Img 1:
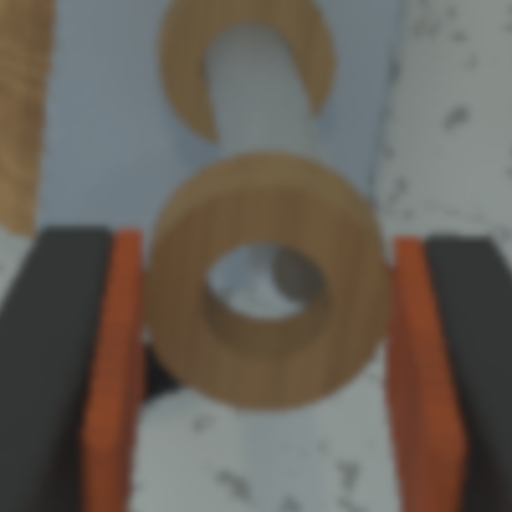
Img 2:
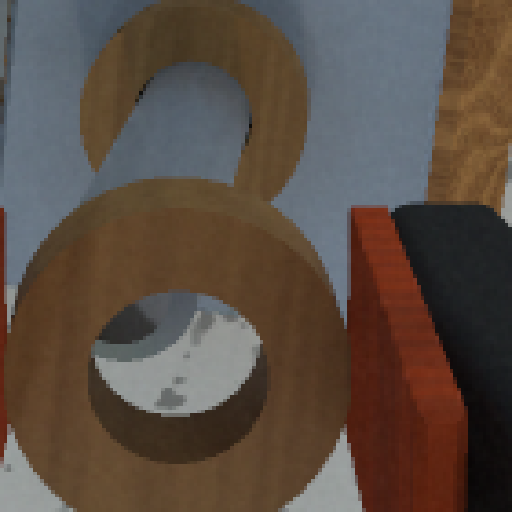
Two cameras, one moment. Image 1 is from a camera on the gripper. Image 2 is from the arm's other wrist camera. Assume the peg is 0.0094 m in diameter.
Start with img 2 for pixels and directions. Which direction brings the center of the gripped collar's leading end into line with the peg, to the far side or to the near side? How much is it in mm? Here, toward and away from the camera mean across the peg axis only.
0.5 mm to the near side
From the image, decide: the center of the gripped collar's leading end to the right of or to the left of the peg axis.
Right
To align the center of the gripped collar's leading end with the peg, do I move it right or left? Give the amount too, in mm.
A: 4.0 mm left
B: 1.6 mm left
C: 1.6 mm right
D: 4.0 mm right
A
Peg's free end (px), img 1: (308, 271)
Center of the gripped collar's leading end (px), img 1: (267, 261)
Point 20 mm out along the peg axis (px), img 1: (342, 390)
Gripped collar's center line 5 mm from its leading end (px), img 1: (266, 288)
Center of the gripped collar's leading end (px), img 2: (175, 334)
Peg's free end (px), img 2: (118, 294)
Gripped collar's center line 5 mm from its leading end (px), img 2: (177, 362)
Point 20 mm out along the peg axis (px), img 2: (69, 408)
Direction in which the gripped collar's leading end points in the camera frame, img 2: [-0.02, -0.22, 0.98]
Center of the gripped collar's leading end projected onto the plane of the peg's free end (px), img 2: (178, 325)
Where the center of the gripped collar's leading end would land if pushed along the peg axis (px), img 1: (264, 251)
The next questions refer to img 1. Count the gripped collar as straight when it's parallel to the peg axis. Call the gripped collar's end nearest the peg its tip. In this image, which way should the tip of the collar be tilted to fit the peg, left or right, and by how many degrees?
Left, 6 degrees
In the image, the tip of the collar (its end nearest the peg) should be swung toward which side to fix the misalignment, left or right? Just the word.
left
